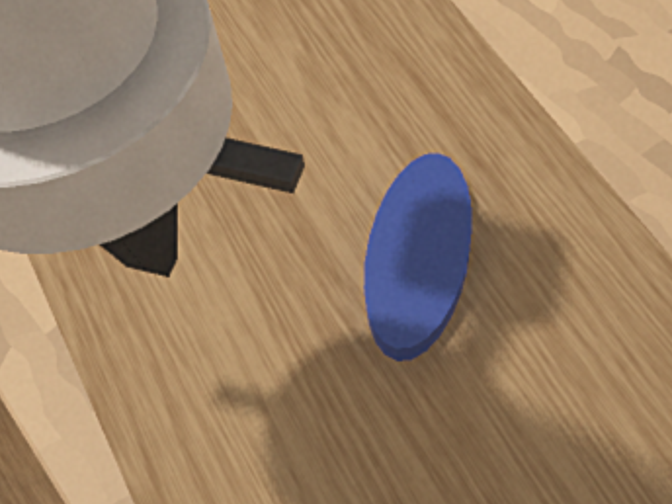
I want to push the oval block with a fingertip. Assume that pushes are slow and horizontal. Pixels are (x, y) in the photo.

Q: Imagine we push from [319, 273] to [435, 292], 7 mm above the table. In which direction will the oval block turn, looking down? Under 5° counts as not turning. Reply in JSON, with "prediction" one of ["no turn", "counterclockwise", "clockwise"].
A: {"prediction": "counterclockwise"}
